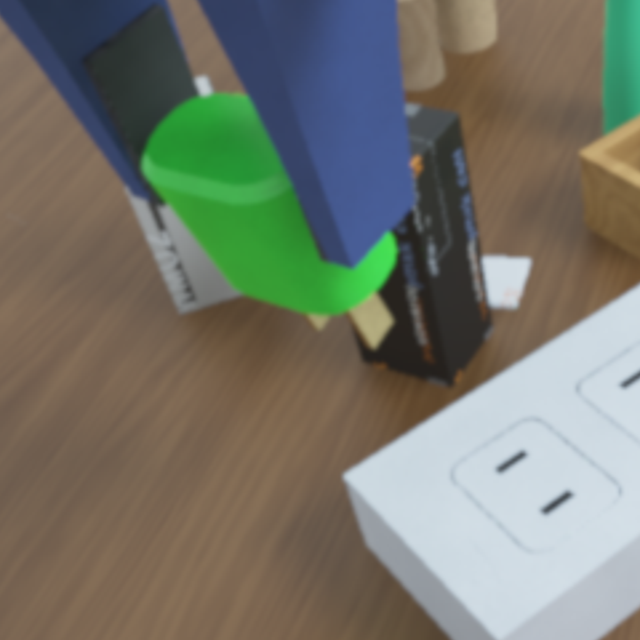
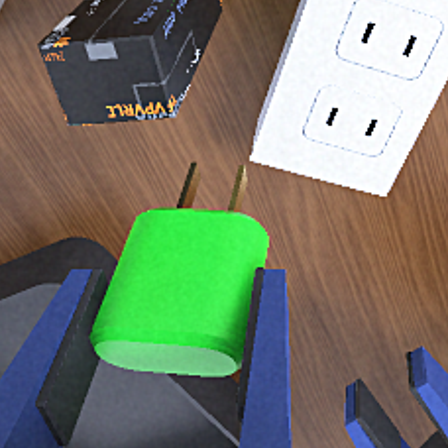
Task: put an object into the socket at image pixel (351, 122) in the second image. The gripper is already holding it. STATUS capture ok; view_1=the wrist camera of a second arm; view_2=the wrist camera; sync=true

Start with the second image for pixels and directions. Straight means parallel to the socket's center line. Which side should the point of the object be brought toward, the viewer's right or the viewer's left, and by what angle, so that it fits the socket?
The viewer's left, 3°

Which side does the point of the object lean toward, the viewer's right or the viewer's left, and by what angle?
The viewer's right, 3°

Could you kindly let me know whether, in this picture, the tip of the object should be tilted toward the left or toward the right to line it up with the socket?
The tip should be tilted toward the left.

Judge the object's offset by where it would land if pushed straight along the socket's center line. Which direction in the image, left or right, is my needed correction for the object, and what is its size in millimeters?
Right, 36 mm

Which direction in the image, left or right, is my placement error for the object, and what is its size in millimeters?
Left, 36 mm

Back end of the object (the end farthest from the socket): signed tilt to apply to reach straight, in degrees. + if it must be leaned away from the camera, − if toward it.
-14°

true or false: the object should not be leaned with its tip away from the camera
false

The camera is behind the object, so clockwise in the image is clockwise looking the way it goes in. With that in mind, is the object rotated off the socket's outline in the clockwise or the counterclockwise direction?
It's rotated off in the counterclockwise direction.

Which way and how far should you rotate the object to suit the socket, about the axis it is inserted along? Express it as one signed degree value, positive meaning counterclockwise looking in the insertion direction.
-20°
